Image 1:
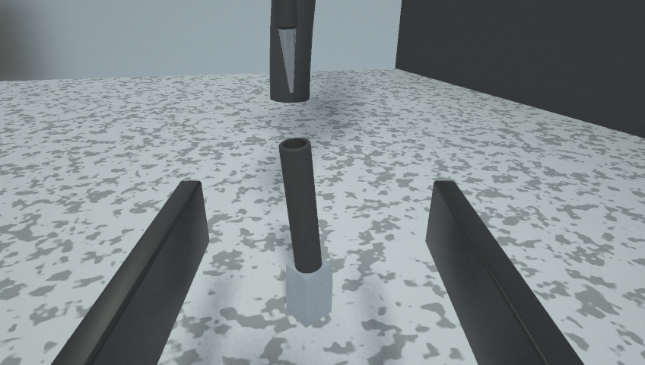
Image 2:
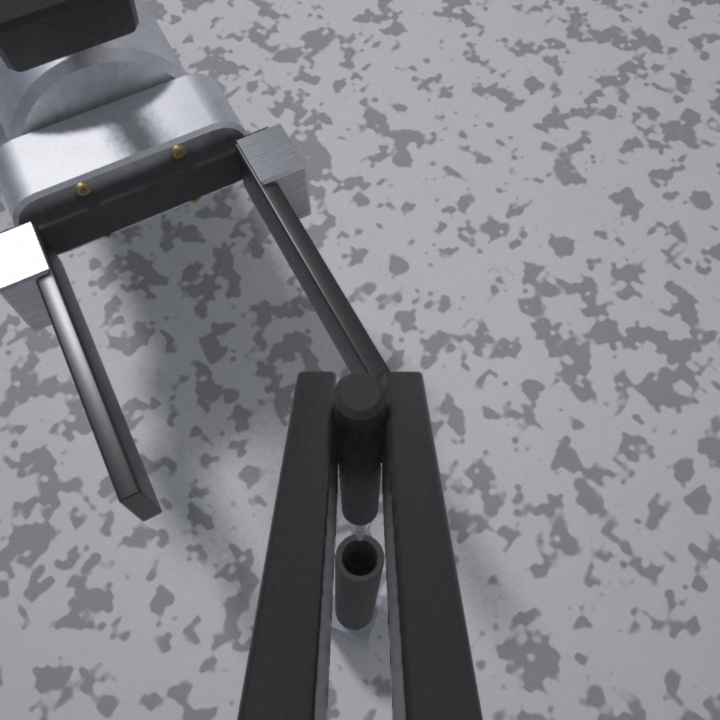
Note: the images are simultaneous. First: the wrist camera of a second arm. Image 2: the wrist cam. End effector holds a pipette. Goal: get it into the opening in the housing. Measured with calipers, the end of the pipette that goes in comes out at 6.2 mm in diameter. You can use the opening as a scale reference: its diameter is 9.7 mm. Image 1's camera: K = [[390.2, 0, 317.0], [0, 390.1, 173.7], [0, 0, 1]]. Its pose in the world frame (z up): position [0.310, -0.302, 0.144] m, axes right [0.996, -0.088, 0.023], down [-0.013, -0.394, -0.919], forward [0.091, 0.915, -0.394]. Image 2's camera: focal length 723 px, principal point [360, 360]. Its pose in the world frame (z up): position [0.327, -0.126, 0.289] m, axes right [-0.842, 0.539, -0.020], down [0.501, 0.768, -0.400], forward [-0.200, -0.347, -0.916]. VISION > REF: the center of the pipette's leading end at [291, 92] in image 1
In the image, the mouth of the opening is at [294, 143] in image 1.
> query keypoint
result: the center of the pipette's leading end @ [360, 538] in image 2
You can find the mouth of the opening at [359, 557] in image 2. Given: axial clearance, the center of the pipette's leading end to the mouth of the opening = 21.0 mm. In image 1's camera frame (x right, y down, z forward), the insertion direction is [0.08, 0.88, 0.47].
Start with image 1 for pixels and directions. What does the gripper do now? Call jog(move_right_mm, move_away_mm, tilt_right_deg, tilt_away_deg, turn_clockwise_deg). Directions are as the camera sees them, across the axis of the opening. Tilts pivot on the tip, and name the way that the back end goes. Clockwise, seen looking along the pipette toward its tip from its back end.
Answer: jog(-1.1, -0.7, -2, -1, 0)

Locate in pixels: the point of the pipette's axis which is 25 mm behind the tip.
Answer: [286, 22]

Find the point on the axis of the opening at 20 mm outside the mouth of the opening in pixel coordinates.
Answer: [288, 95]

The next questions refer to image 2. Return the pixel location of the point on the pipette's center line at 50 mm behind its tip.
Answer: [359, 463]

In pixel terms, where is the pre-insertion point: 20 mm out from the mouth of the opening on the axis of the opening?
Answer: [362, 534]

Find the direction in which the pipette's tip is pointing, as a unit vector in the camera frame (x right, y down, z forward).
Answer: [0.00, 0.48, 0.88]

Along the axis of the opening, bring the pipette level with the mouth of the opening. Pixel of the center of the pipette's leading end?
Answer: [357, 562]

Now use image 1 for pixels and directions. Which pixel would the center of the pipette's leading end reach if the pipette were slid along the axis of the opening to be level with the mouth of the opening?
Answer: [297, 142]
